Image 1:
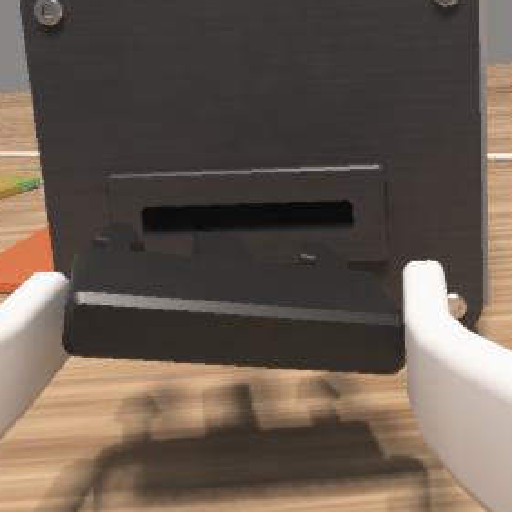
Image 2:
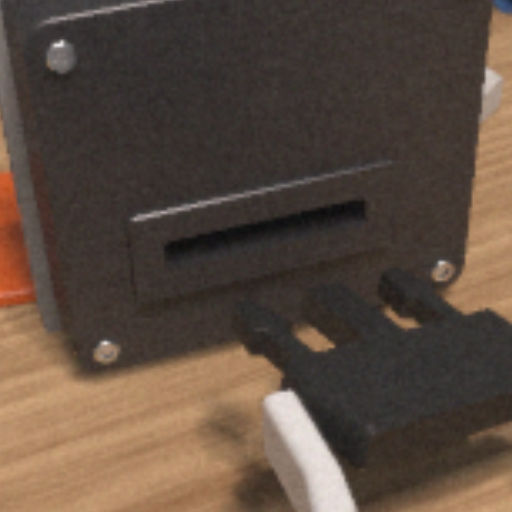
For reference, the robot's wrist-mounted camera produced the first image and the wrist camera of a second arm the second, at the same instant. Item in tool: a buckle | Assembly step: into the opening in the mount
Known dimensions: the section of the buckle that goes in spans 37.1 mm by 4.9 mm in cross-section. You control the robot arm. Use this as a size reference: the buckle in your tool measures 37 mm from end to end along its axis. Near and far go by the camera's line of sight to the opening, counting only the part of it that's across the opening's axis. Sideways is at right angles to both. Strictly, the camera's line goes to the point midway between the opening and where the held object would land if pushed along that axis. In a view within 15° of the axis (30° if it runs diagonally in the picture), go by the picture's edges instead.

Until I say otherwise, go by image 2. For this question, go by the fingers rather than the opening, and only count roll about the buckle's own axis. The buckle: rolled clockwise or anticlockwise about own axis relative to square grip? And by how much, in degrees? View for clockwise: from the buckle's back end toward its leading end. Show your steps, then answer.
Across its leading end, its midline runs from [314, 310] to [320, 283]
Square in the fingers, that would run from [317, 309] to [317, 284]
So it's rolled about 12° clockwise
Answer: clockwise, 12 deg
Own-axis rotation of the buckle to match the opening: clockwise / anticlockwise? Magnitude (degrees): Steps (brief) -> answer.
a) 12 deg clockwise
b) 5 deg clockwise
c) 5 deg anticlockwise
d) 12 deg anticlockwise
Across its leading end, its midline runs from [314, 310] to [320, 283]
Matched to the opening, that would run from [317, 309] to [317, 284]
So it's rolled about 12° clockwise
Answer: d
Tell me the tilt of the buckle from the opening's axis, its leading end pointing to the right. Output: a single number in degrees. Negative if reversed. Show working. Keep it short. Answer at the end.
Leading end at [317, 297]
30 mm back along its center line: [442, 393]
If it were straight, that would be at [396, 408]
The difference has a component of 47.2 px to the right
At about 7.14 px/mm, that's 47.2 / 7.14 = 6.6 mm
Its back end leans asin(6.6 / 30) = 13° that way, so its leading end points to the left
Answer: -13
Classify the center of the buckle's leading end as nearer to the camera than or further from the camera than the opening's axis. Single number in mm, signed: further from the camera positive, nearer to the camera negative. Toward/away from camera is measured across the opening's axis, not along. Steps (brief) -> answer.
Image 2: leading end at [317, 297], opening at [267, 234]
Image 1: leading end at [217, 247], opening at [246, 219]
Let g be the gap along the axis, d the offset away from image 2's camera, and s the offset to the right in image 2
s ≈ 0.8 mm
In image 2 it looks 12.9 mm out along the axis: 0.59 g + 0.81 d = 12.9
In image 1 it looks -1.9 mm across the axis (right is positive): 0.86 d + 0.51 s = -1.9
Solving: g = 25.5 mm, d = -2.7 mm
Answer: -2.7
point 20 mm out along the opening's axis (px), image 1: [228, 253]
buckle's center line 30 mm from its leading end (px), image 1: [237, 317]
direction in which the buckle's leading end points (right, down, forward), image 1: [-0.20, -0.25, 0.95]
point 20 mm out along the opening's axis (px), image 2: [308, 292]
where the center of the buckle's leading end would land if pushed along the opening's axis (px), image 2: [263, 221]
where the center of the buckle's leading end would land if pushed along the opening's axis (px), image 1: [242, 204]
